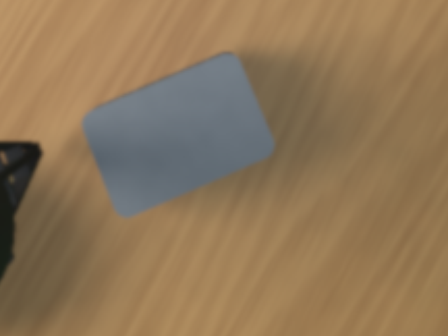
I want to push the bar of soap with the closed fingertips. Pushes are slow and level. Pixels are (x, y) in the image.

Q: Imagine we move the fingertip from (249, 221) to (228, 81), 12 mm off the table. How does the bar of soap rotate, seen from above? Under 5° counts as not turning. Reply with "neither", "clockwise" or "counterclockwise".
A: counterclockwise
